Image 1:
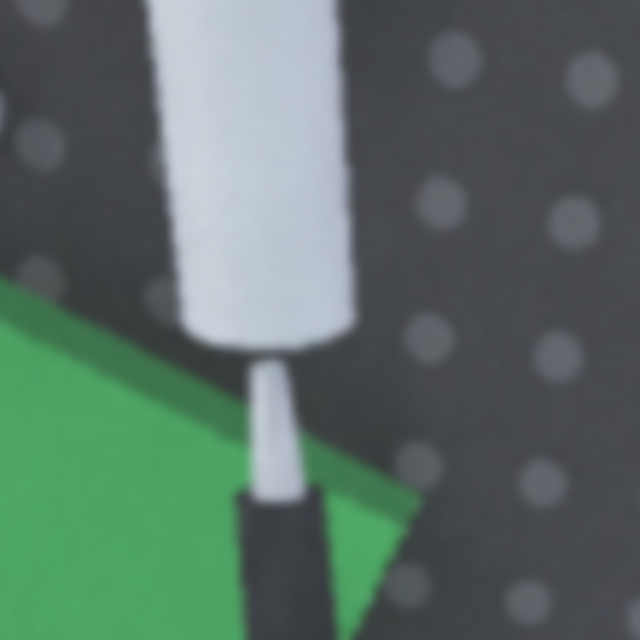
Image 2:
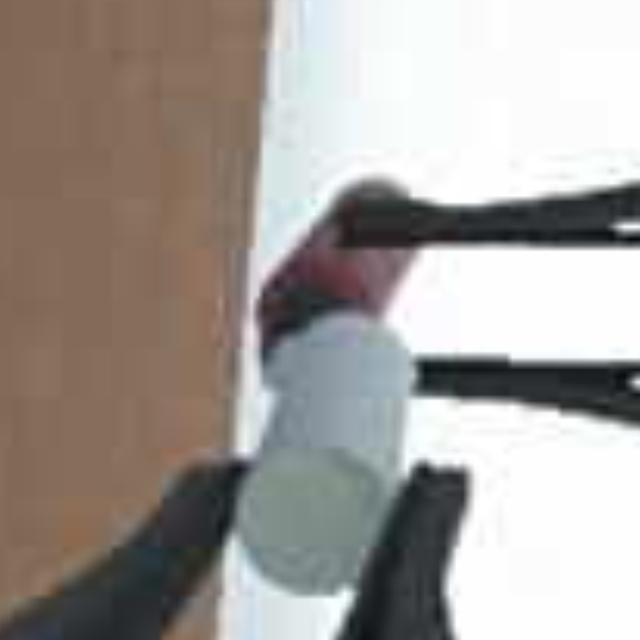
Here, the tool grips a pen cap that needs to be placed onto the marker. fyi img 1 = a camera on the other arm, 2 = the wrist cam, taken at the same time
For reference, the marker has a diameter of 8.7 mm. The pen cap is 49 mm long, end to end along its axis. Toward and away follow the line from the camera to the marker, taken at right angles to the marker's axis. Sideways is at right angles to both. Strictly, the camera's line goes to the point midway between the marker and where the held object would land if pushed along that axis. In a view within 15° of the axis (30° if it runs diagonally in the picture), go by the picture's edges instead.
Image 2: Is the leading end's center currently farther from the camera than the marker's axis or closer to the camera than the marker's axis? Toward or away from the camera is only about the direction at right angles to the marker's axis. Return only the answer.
closer
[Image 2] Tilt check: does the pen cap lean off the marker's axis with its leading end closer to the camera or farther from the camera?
farther
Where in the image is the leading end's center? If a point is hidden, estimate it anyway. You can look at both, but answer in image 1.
(270, 323)
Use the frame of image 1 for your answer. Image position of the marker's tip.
(268, 365)
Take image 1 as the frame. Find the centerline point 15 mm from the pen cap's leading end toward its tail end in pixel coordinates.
(252, 121)
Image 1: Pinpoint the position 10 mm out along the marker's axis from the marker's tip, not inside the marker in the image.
(257, 242)
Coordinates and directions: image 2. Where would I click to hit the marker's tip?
(273, 381)
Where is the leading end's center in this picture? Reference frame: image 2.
(352, 372)
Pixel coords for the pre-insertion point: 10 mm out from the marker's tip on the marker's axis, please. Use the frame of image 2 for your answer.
(255, 407)
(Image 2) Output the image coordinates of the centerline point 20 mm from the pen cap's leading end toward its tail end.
(340, 424)
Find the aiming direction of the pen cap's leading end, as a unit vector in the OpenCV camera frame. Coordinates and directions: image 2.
[-0.09, -0.30, 0.95]
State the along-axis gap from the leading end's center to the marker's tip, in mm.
5.4
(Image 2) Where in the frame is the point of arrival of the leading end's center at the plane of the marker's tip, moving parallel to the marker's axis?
(360, 358)
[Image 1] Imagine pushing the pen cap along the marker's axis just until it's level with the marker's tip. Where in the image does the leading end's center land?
(276, 392)
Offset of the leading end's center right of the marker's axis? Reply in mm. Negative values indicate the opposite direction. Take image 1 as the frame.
0.5
